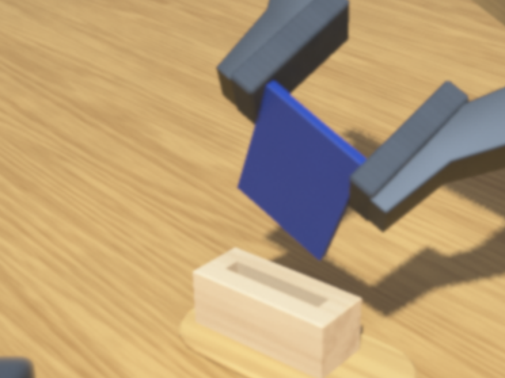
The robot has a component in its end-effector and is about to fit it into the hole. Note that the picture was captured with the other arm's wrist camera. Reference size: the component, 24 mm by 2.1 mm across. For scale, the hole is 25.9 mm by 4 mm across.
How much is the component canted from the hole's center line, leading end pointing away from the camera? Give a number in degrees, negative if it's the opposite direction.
26
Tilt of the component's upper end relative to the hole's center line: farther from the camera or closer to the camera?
Closer
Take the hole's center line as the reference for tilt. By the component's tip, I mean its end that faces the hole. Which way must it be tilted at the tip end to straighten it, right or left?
right
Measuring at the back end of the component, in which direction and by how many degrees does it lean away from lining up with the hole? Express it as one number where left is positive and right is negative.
-12°
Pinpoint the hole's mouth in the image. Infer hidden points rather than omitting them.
(275, 283)
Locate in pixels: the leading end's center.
(280, 221)
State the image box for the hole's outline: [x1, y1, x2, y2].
[224, 261, 329, 307]
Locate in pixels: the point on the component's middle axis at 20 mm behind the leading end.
(302, 162)
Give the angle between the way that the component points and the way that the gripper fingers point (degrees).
68
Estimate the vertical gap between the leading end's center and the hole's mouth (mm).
15.5
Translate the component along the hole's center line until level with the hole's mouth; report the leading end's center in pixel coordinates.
(280, 284)
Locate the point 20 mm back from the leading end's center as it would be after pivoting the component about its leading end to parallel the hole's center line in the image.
(280, 133)
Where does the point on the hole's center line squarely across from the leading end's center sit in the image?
(275, 220)
